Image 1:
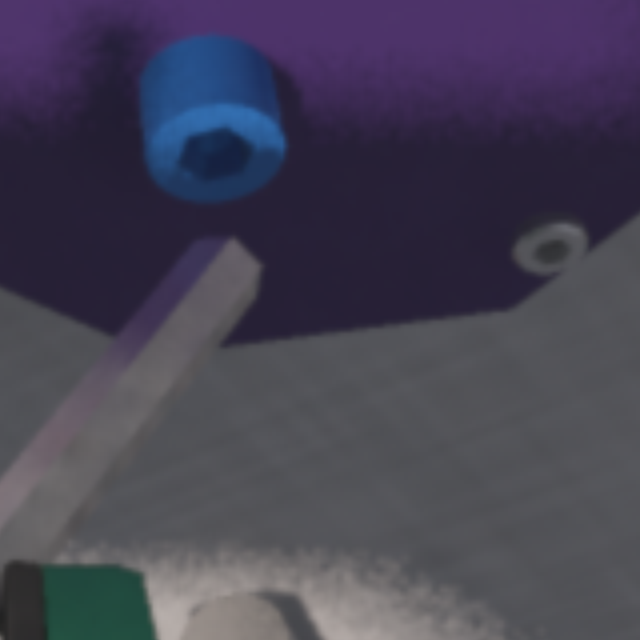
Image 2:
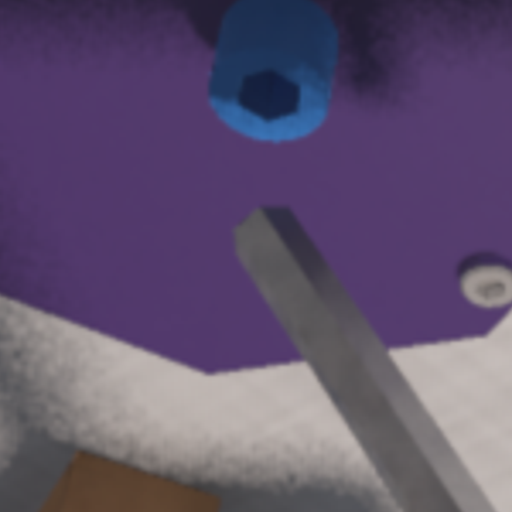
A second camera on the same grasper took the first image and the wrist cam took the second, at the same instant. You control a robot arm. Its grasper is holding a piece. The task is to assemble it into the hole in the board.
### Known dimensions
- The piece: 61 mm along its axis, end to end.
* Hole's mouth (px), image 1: (215, 154)
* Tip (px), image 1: (228, 265)
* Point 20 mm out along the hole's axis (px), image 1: (242, 337)
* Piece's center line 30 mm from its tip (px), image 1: (33, 512)
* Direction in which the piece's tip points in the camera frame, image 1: [0.57, -0.55, 0.61]
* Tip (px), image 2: (260, 227)
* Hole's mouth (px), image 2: (268, 95)
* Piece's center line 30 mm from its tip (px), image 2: (426, 478)
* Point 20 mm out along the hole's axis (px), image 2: (239, 250)
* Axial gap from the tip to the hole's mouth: 14.8 mm
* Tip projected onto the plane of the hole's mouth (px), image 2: (280, 116)
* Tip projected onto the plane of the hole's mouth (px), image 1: (208, 132)
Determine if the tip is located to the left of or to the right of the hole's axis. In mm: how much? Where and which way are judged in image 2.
Right, 1.4 mm
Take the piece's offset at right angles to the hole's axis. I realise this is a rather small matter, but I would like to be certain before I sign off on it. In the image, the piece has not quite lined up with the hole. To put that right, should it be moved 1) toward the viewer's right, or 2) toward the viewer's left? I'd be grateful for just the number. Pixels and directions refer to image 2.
2
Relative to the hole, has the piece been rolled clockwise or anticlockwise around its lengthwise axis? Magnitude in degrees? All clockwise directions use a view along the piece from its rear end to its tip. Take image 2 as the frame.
Anticlockwise, 9°
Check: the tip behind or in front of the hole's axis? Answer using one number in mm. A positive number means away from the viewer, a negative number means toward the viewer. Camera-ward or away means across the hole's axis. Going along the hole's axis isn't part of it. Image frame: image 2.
2.2
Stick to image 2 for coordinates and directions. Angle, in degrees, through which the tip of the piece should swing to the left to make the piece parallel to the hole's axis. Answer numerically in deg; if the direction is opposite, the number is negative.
-33
